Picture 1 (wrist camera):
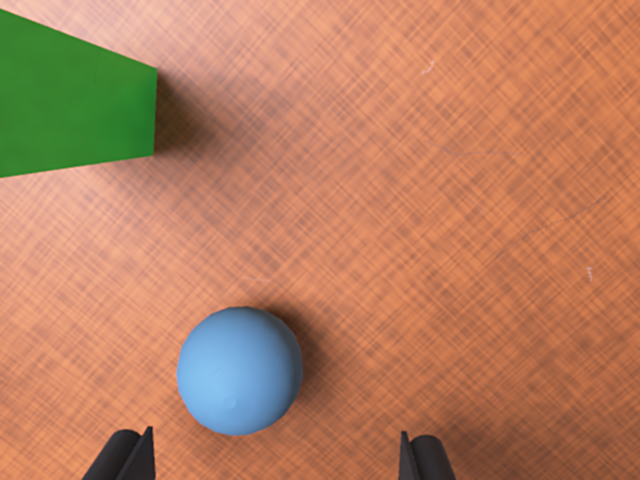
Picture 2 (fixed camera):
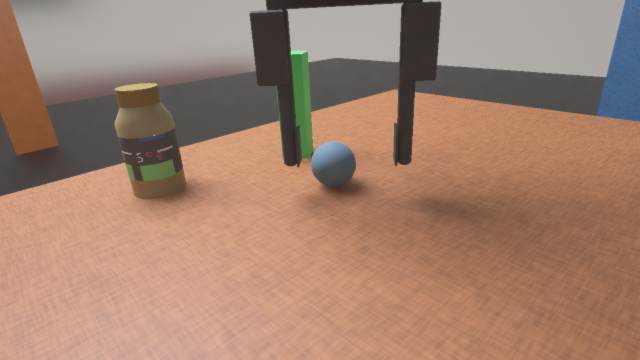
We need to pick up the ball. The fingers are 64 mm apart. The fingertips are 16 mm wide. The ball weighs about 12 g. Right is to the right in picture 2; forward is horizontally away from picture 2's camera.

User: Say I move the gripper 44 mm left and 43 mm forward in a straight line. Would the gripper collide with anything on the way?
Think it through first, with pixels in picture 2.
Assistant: Path of the gripper's tip: [346, 162] to [287, 145]
Height above the table: 26 mm to 26 mm
After 38 mm, a finger hits the ball at [351, 152].
Answer: Yes.
